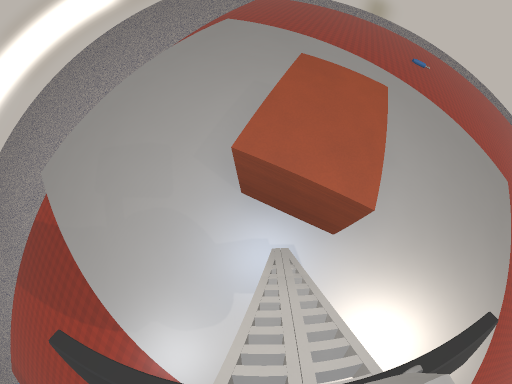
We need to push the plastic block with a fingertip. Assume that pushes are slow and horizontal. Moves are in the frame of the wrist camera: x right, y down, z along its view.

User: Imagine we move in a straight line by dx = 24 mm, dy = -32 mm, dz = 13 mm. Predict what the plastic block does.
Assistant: It slides, and turns counterclockwise by about 10° (seen from above).
